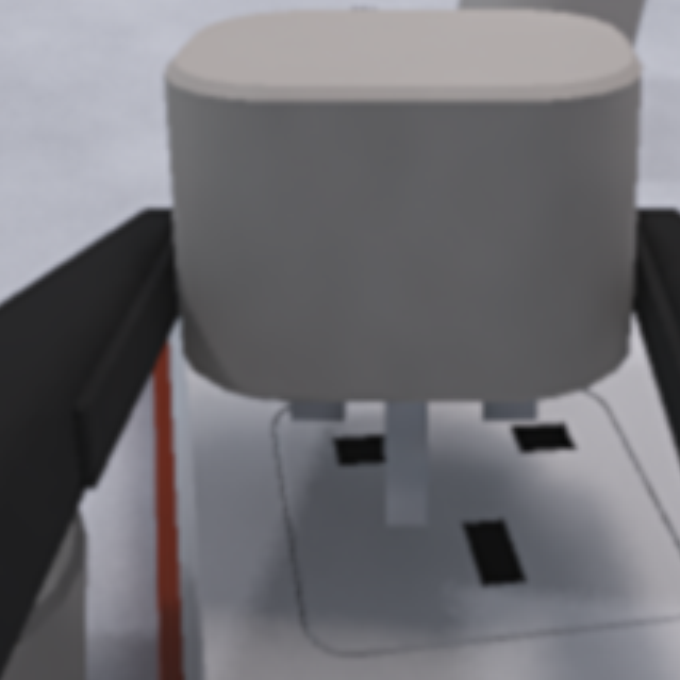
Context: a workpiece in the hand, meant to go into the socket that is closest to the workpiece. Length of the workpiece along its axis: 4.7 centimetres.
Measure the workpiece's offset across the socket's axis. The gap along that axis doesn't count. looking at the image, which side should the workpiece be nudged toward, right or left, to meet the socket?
right

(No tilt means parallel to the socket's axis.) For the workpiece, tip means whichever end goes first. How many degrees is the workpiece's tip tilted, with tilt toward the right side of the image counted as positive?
7.9°

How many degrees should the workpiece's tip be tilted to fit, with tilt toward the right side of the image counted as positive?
-7.9°

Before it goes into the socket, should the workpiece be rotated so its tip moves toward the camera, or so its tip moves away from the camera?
It should be rotated so its tip moves away from the camera.

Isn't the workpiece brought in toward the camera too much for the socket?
Yes

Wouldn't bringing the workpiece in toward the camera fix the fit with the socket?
No

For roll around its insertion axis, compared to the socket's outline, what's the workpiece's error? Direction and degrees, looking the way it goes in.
Clockwise 14.3°
